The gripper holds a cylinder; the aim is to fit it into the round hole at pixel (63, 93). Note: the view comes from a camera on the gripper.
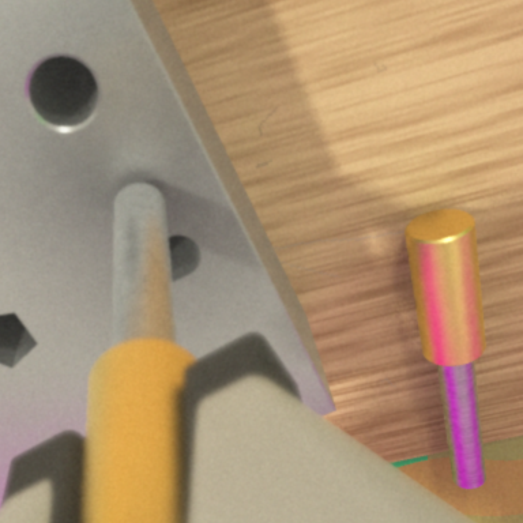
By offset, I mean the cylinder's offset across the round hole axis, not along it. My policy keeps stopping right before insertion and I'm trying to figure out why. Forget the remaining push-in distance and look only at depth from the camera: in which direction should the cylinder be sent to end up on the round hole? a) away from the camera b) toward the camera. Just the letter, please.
b

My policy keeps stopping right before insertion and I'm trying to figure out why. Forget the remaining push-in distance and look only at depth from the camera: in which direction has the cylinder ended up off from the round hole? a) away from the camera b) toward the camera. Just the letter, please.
a

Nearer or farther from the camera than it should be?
farther

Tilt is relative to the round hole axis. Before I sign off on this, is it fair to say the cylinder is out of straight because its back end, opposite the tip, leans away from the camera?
Yes

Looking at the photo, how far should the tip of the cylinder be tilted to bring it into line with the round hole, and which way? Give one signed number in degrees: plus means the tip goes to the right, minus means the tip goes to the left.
2.5°

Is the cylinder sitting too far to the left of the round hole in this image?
No

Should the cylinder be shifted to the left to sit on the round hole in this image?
Yes
